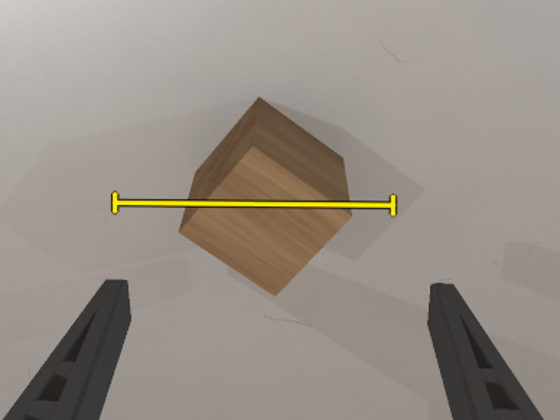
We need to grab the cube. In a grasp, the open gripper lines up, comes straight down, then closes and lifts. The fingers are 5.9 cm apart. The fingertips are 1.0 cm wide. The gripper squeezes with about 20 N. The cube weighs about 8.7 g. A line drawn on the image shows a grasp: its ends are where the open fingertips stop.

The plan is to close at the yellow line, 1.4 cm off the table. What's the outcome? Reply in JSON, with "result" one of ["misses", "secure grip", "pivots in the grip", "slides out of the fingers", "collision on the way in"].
{"result": "secure grip"}
